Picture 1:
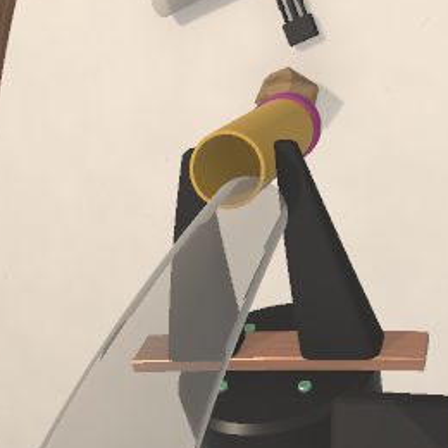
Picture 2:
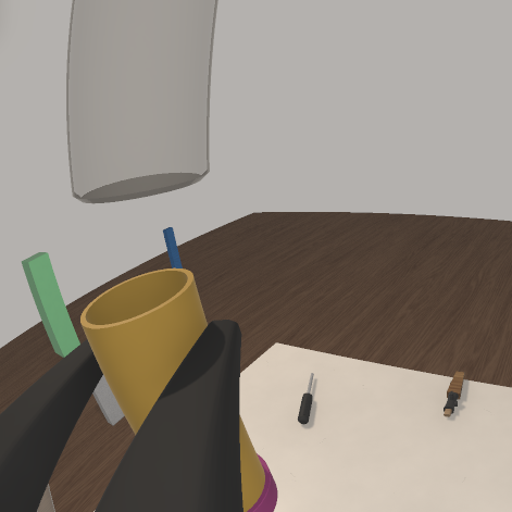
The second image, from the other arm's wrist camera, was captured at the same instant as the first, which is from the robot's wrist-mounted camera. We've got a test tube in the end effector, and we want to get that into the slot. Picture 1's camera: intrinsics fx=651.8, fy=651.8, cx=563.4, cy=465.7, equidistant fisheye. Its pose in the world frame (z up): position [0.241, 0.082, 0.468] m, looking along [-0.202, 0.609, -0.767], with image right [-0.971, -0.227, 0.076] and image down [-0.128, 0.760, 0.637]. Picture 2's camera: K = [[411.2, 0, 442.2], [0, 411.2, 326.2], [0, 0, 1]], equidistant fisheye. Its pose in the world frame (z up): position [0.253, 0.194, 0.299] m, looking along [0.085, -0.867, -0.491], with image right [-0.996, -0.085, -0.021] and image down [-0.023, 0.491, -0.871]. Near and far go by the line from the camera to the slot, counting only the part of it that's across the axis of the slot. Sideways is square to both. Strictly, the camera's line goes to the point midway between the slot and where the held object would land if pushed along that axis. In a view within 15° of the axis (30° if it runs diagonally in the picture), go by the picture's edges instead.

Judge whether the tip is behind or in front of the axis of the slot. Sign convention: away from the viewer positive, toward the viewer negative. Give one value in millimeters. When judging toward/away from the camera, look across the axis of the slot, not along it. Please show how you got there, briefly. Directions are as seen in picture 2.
Picture 2: tip at [141, 185], slot at [135, 295]
Picture 1: tip at [249, 214], slot at [226, 170]
Let g be the gap along the axis, d the offset away from picture 2's camera, and s the offset to the right in picture 2
s ≈ 6.1 mm
In picture 2 it looks 15.9 mm out along the axis: 0.95 g + 0.3 d - 0.01 s = 15.9
In picture 1 it looks 14.4 mm across the axis (down is positive): -0.98 d - 0.18 s = 14.4
Solving: g = 21.8 mm, d = -15.8 mm
Final answer: -15.8
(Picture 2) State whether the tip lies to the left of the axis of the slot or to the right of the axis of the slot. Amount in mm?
Right, 6.1 mm
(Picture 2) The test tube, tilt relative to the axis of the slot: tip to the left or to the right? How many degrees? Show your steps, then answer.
Tip at [141, 185]
20 mm back along its center line: [139, 57]
If it were straight, that would be at [125, 61]
The difference has a component of 14.3 px to the right
At about 6.42 px/mm, that's 14.3 / 6.42 = 2.2 mm
Its rear end leans asin(2.2 / 20) = 6° that way, so its tip points to the left
Final answer: Left, 6°
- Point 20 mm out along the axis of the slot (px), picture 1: [201, 189]
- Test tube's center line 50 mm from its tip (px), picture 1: [204, 287]
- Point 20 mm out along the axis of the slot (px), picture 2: [109, 199]
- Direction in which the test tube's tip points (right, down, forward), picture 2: [-0.12, 0.86, 0.49]
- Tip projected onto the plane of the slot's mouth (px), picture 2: [173, 309]
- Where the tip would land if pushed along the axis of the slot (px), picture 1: [272, 191]
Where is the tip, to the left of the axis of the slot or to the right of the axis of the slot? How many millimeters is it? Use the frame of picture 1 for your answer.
Right, 14.1 mm
